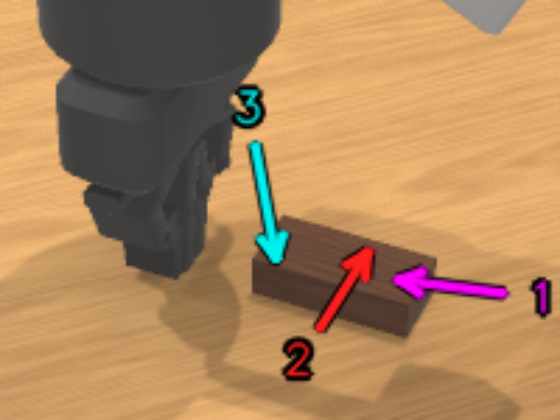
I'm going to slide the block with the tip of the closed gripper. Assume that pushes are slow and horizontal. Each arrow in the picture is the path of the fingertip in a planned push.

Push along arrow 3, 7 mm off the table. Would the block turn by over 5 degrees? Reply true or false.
true
